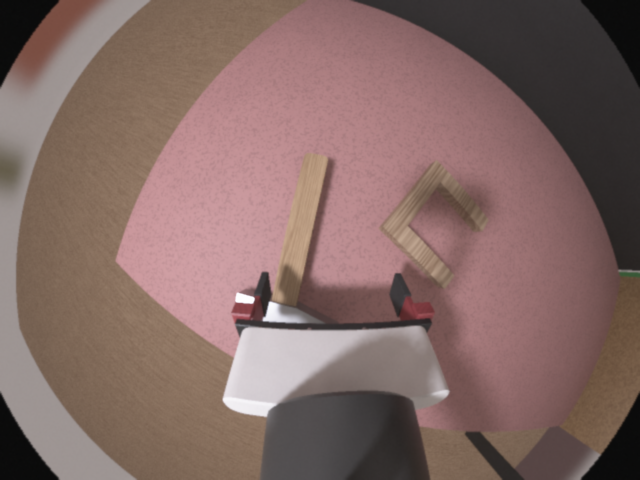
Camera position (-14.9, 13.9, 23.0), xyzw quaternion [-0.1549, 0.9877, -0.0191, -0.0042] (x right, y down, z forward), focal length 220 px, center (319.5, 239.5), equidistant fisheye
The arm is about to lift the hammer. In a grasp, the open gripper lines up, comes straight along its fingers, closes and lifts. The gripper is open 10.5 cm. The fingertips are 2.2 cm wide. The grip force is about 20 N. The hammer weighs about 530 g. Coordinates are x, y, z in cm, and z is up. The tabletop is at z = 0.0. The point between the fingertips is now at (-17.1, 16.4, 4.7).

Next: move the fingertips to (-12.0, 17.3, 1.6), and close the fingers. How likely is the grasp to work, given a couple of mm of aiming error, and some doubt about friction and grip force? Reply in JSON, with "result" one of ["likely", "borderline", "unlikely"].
{"result": "borderline"}

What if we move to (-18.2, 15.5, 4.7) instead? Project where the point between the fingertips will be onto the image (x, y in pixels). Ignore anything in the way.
(348, 277)

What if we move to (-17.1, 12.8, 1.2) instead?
(340, 244)

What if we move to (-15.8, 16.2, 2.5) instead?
(317, 273)

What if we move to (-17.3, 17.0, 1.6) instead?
(330, 285)

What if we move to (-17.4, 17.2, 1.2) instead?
(329, 287)

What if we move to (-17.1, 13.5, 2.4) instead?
(339, 251)

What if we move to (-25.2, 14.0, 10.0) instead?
(456, 293)
